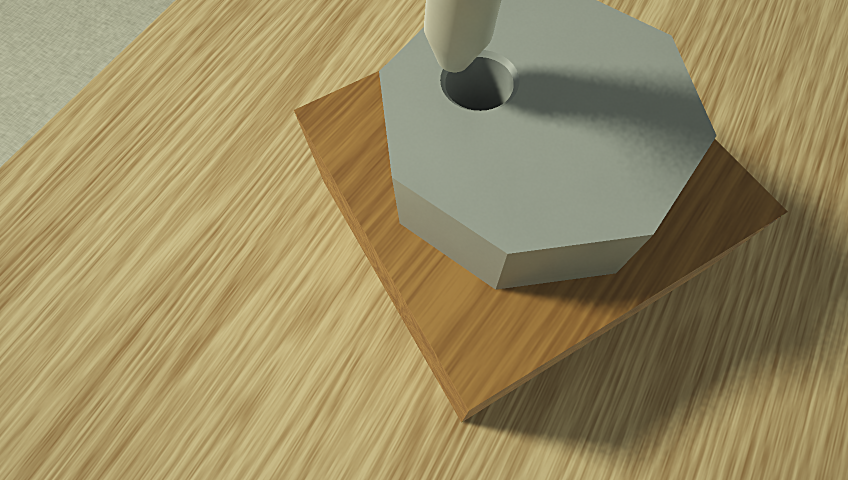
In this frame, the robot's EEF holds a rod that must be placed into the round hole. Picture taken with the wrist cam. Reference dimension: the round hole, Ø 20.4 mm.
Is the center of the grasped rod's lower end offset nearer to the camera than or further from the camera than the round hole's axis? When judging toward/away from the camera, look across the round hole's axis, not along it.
nearer

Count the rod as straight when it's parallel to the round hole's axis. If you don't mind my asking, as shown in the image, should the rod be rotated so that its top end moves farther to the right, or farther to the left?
Its top end should move 6° farther to the left.
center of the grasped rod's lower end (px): (453, 60)
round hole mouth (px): (479, 79)
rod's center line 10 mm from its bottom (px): (458, 31)
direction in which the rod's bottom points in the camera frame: [-0.07, 0.41, 0.91]
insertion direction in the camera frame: [0.03, 0.40, 0.91]
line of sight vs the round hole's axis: 42°
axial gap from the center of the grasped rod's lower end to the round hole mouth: 9.1 mm
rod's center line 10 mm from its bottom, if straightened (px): (454, 31)
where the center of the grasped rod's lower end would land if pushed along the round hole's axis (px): (452, 82)
